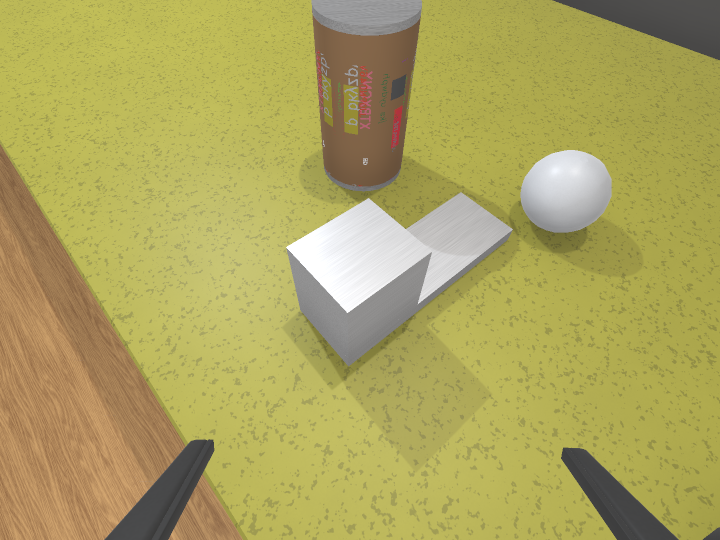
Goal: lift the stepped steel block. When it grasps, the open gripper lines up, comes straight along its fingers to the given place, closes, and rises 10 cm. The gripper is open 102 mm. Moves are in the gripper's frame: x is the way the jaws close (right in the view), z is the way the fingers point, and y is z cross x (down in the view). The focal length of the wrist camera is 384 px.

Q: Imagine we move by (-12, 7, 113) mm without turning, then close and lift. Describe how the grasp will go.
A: It slips out as the fingers close.

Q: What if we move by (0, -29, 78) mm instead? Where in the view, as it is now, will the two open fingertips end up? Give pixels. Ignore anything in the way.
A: (271, 276) and (487, 281)

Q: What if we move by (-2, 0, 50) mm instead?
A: (252, 361) and (495, 367)

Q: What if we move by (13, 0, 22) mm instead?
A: (274, 401) and (565, 407)

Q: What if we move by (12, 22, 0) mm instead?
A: (258, 506) and (588, 513)

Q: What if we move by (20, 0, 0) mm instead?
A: (281, 445) and (627, 453)

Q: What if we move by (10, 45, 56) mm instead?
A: (287, 443) and (507, 448)

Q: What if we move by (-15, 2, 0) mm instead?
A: (164, 448) and (509, 456)
